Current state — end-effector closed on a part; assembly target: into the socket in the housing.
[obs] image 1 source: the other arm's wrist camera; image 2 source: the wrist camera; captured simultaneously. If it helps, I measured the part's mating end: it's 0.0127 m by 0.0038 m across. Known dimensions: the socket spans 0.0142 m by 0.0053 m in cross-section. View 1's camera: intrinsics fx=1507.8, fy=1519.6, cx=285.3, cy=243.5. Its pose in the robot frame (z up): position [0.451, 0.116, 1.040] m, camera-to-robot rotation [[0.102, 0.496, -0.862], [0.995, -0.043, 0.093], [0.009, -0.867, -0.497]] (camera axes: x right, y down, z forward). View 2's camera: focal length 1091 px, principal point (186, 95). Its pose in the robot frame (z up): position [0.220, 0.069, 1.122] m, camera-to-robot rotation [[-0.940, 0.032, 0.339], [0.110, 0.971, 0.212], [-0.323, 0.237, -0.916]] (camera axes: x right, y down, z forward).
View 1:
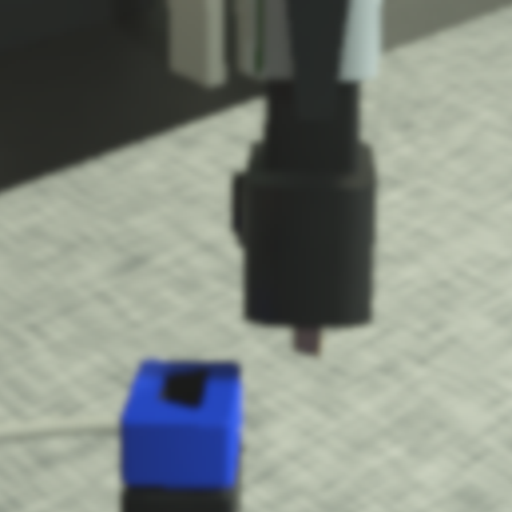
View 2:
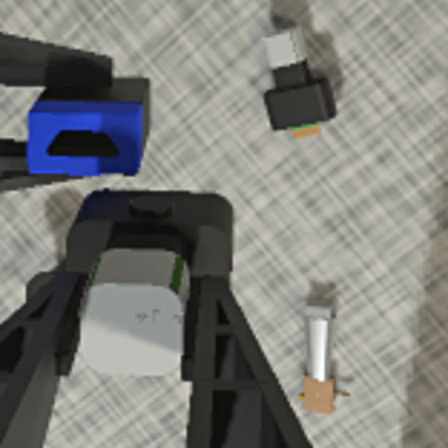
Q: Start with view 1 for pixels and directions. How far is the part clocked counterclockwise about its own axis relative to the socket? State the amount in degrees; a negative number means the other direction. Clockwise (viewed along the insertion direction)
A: 0
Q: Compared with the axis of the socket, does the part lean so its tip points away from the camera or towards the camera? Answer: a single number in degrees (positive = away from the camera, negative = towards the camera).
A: 1
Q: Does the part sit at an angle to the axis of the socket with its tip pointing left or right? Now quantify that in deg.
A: 0°
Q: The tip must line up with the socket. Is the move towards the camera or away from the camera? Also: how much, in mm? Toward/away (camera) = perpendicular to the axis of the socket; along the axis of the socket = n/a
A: 14.4 mm towards
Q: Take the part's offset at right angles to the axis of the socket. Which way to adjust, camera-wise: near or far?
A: Near.
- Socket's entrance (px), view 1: (183, 387)
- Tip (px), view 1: (306, 341)
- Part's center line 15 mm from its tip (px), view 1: (309, 223)
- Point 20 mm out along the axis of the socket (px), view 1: (184, 215)
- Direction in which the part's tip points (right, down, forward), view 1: [-0.02, 0.97, 0.26]
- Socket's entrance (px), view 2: (82, 143)
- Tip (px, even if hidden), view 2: (160, 216)
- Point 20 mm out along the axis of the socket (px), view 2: (66, 178)
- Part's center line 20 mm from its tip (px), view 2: (149, 258)
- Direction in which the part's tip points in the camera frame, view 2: [0.07, -0.26, 0.96]
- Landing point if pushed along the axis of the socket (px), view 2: (160, 214)
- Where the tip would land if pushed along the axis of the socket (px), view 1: (306, 350)
